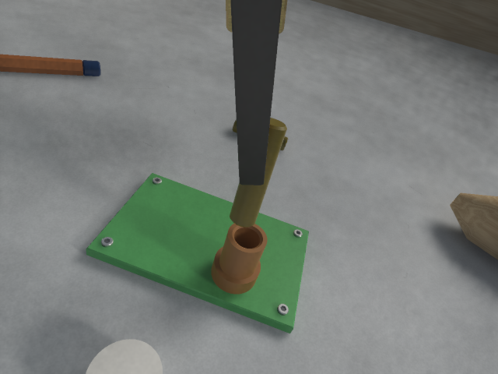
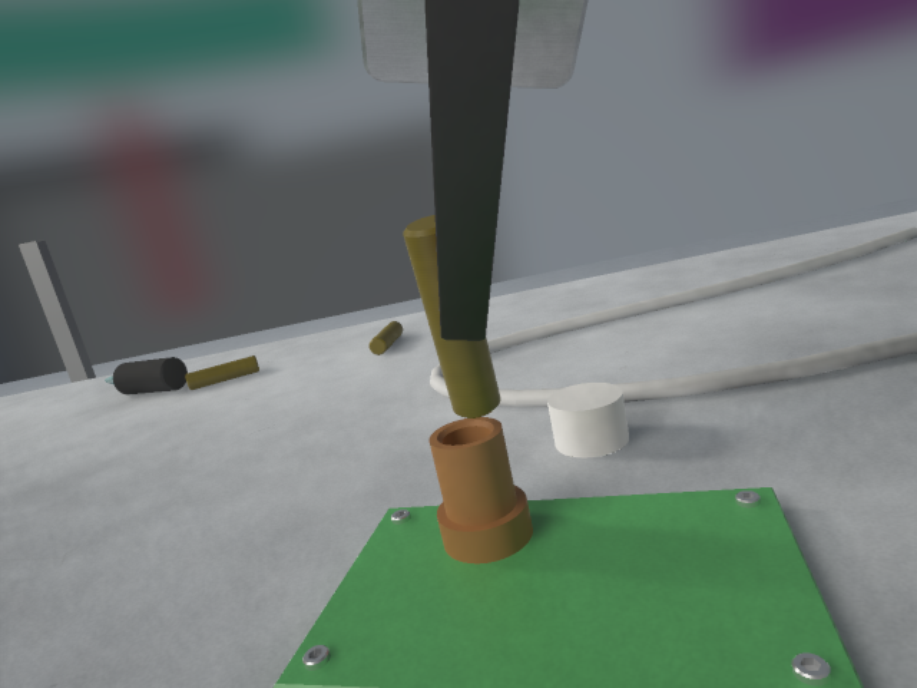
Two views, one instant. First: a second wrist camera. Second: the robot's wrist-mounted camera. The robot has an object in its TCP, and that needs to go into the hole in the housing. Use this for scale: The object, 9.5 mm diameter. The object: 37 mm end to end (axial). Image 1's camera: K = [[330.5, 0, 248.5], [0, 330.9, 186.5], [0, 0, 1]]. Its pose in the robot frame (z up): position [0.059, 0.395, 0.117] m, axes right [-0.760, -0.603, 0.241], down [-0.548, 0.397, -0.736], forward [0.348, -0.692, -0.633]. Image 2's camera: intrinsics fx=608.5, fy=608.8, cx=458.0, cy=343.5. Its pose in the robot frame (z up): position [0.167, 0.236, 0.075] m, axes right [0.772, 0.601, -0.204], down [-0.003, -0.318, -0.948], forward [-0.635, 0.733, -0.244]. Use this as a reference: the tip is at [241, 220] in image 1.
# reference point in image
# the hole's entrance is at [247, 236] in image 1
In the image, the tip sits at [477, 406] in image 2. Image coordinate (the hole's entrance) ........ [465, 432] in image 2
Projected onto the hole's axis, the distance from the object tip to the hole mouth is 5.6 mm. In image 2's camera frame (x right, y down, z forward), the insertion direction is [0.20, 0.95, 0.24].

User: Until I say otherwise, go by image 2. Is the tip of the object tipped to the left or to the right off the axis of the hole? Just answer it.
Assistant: Right
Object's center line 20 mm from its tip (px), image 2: [453, 313]
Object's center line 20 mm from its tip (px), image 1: [257, 170]
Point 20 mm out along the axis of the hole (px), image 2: [444, 336]
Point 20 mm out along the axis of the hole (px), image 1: [262, 196]
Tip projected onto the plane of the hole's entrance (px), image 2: [483, 432]
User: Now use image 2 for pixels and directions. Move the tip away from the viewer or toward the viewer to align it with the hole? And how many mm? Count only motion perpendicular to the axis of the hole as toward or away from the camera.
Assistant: 2 mm away
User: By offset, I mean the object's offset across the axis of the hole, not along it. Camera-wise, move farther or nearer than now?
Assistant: Farther
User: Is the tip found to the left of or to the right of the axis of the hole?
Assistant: Right
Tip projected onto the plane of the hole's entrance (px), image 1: [238, 230]
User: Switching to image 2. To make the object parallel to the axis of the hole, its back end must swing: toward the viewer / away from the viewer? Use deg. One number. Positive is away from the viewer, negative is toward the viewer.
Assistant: 12
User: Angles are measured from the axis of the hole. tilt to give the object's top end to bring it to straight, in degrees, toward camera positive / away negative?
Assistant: -12°
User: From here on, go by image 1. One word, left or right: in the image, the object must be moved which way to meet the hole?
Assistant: right
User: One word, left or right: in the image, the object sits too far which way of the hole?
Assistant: left
